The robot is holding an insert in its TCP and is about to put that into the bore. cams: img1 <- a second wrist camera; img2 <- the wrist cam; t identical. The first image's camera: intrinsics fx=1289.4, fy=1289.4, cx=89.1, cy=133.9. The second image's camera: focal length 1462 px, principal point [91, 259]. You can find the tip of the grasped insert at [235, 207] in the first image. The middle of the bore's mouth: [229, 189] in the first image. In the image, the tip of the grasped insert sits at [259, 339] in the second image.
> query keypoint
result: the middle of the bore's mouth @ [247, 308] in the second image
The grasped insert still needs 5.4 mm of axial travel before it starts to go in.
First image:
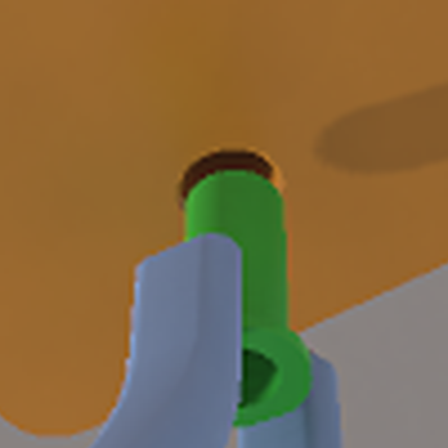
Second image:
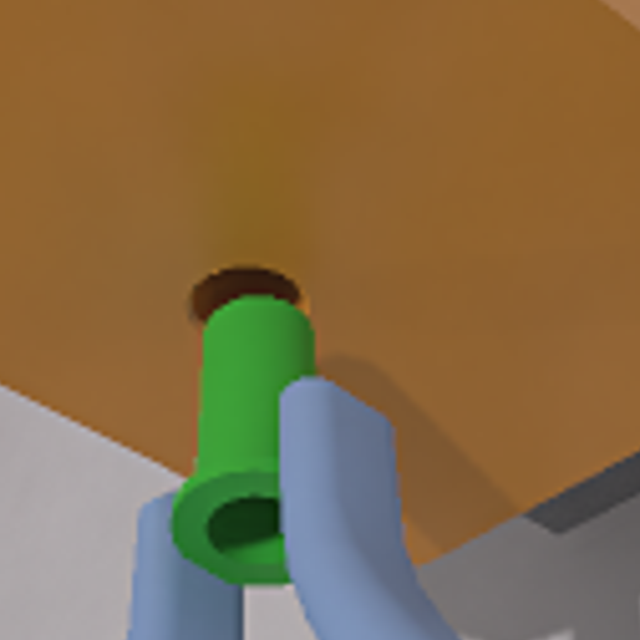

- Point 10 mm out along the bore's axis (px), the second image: [246, 371]
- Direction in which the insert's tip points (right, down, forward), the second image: [0.10, -0.62, 0.78]
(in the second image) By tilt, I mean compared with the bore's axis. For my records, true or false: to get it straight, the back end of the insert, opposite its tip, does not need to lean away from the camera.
False
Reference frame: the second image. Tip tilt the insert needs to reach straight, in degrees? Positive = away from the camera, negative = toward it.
-8°
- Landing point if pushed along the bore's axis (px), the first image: [229, 181]
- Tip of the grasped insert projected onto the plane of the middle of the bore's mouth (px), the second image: [259, 306]
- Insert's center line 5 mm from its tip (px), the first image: [235, 232]
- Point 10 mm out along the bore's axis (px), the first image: [240, 239]
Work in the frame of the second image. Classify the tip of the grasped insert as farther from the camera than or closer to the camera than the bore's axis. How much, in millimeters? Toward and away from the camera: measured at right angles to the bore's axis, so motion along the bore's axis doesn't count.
0.5 mm closer
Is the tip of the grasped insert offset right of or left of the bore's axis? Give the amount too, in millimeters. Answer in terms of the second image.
1.5 mm right
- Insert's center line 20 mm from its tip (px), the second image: [257, 458]
